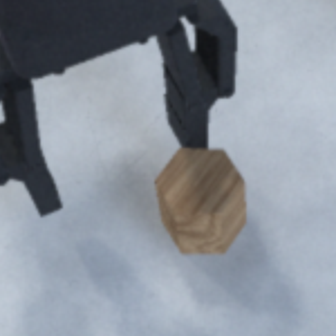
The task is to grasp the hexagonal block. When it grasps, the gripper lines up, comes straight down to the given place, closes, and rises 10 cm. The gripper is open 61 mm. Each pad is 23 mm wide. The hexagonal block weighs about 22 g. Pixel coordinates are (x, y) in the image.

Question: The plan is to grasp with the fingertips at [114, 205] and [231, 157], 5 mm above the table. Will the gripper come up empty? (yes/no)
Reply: yes
